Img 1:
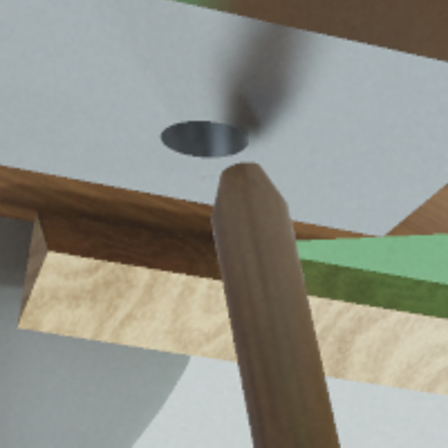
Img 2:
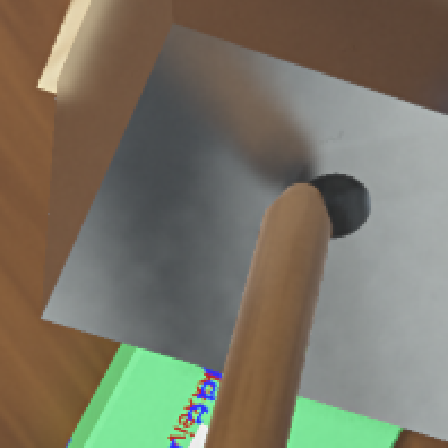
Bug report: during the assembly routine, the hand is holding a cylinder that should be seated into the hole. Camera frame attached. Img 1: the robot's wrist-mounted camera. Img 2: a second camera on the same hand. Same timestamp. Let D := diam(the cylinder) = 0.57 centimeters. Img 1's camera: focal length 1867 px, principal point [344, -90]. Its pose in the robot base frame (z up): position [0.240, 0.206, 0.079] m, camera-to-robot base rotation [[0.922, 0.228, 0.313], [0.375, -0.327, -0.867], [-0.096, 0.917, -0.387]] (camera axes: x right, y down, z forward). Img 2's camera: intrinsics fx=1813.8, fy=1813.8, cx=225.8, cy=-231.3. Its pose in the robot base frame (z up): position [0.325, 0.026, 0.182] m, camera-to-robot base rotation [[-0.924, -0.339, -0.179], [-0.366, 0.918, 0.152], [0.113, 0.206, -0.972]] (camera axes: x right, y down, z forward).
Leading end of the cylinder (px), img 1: [241, 173]
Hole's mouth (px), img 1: [204, 139]
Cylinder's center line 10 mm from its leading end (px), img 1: [266, 297]
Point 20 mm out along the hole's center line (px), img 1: [182, 413]
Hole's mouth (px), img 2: [333, 206]
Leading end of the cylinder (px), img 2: [303, 198]
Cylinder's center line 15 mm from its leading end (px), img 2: [273, 327]
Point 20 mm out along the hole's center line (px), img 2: [362, 363]
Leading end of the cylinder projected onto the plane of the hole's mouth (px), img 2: [301, 186]
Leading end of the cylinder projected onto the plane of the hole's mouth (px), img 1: [242, 152]
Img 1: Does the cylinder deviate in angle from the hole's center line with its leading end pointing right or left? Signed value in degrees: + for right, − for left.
-13
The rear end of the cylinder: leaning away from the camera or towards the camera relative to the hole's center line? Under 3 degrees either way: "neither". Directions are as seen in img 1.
Towards
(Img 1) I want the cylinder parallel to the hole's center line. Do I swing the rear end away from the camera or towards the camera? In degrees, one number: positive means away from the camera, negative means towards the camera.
7
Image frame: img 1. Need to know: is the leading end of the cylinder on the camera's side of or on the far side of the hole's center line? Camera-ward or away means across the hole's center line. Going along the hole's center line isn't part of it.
Far side
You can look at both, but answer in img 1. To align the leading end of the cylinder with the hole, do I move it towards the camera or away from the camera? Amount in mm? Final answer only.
1.8 mm towards
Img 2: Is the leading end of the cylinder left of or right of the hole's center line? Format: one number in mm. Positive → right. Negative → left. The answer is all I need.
-2.3
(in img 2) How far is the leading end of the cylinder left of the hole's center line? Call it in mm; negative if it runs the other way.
2.3
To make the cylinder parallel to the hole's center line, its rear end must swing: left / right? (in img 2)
Right
